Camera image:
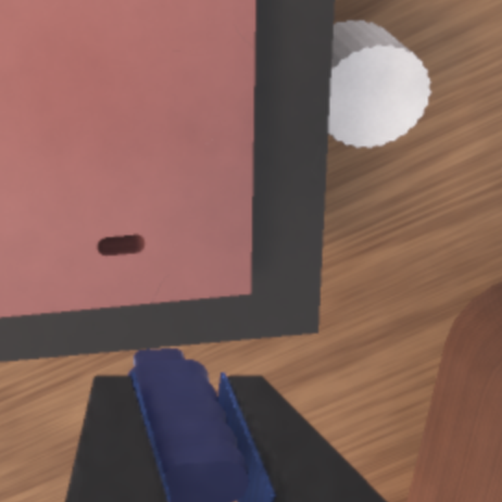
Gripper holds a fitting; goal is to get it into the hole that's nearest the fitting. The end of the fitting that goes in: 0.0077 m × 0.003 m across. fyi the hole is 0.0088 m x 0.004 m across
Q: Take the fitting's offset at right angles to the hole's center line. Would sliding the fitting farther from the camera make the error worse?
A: No

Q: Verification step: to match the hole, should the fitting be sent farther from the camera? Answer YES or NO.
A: YES

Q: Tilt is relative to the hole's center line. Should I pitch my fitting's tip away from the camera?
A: No.
